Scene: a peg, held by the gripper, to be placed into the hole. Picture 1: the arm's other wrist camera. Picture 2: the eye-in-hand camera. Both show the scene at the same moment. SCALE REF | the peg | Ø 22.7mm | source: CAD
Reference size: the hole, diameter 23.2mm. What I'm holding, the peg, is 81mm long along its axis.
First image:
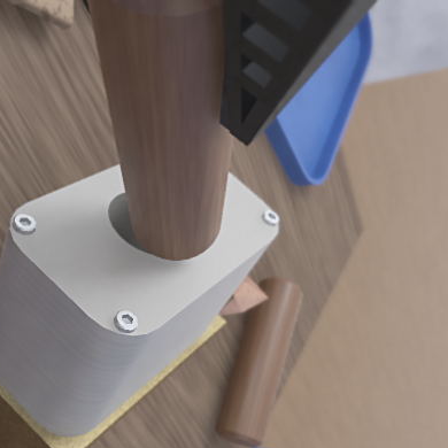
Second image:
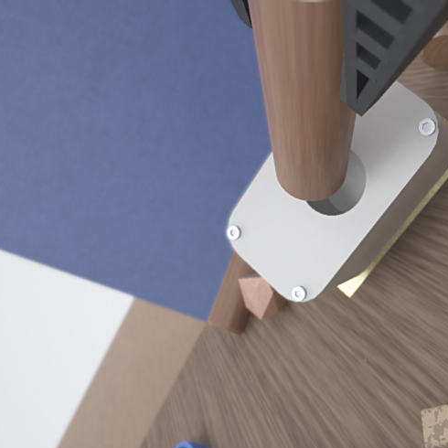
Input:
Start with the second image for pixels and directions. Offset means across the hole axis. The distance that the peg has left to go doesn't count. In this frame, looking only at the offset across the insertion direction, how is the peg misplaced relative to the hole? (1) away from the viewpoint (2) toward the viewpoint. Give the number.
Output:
1

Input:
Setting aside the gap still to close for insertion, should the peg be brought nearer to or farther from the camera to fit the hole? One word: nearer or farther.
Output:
nearer

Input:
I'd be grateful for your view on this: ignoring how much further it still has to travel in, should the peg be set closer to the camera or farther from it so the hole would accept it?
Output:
closer

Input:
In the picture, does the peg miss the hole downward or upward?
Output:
It misses upward in the picture.

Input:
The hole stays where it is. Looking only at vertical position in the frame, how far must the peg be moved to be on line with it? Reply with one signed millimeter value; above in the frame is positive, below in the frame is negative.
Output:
-2.0 mm

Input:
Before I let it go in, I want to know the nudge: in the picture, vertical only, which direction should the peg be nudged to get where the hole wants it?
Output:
Down

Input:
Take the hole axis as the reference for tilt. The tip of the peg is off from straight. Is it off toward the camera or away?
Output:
away

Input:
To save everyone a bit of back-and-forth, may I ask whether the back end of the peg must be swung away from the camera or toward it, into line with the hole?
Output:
Away

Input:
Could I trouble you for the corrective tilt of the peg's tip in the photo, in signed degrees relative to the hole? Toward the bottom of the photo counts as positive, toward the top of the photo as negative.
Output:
-26.0°

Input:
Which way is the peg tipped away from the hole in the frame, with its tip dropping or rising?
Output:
dropping
